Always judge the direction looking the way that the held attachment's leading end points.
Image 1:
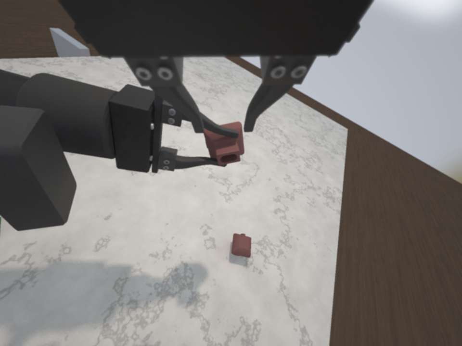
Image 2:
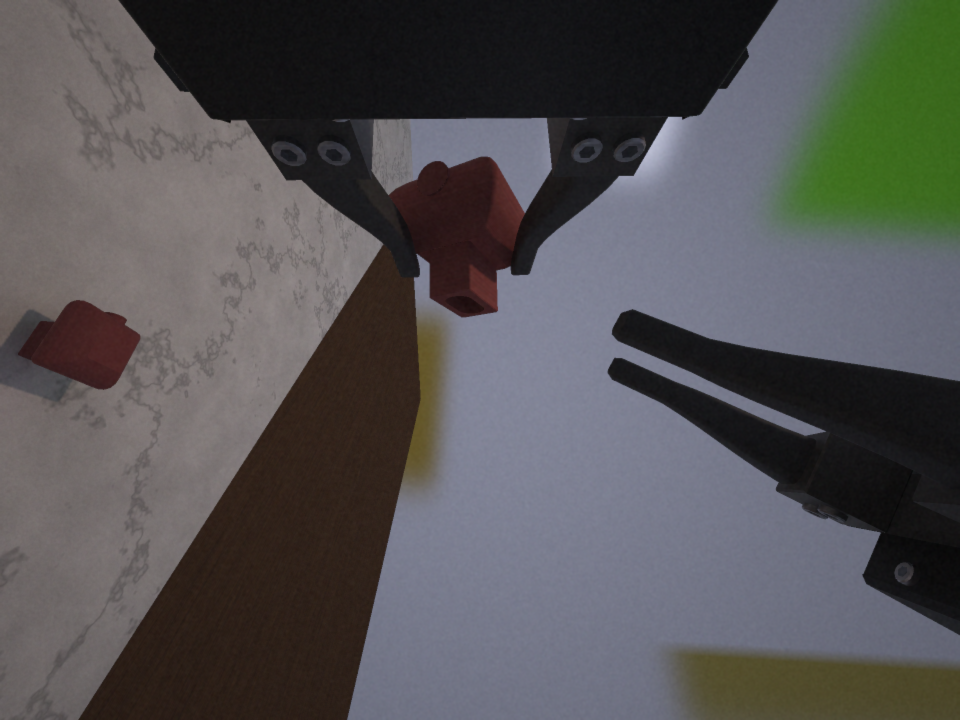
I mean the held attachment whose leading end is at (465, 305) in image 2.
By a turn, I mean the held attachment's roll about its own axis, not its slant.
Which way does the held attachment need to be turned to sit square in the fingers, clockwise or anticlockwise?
Anticlockwise
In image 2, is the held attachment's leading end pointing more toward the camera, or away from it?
Toward
